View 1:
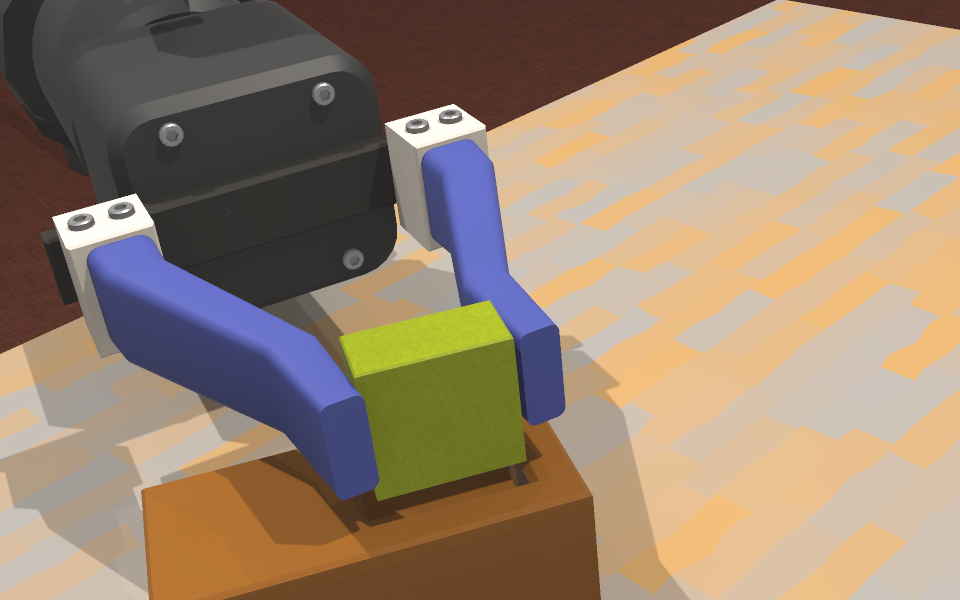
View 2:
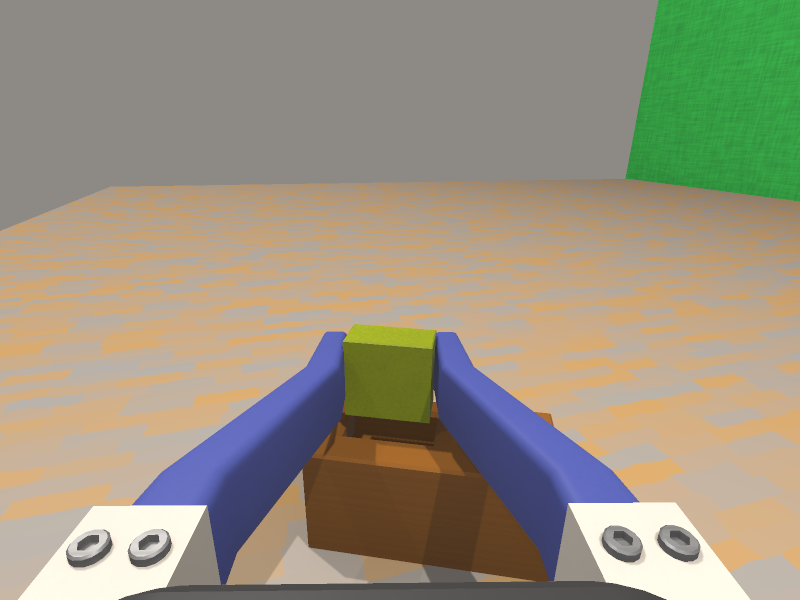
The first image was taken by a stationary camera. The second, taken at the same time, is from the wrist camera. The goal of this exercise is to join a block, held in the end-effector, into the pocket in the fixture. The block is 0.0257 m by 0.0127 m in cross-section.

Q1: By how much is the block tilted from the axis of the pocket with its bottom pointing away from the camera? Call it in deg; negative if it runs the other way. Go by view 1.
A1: 0.4

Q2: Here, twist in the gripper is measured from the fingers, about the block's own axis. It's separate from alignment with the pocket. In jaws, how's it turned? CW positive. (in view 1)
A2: +10.1°

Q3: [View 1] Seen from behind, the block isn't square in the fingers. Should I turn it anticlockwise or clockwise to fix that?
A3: anticlockwise

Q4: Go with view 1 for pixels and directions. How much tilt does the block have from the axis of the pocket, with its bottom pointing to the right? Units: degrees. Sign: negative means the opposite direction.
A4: -0.2

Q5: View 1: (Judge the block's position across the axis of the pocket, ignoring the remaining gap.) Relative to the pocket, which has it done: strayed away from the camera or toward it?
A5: toward
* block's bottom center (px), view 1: [443, 460]
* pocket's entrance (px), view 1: [439, 474]
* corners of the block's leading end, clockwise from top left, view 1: [362, 457], [504, 420], [526, 462], [377, 502]
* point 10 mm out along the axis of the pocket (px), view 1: [432, 427]
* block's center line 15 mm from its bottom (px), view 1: [432, 387]
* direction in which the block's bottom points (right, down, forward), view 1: [0.10, 0.85, 0.51]
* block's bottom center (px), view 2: [390, 408]
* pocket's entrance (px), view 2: [391, 423]
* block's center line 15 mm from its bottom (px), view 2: [390, 365]
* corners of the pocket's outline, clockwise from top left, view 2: [354, 405], [437, 414], [433, 443], [341, 433]
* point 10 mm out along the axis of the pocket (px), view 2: [391, 395]
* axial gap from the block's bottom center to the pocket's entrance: 4 mm
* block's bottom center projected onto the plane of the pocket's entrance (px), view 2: [390, 419]
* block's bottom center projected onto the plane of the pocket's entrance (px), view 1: [446, 479]
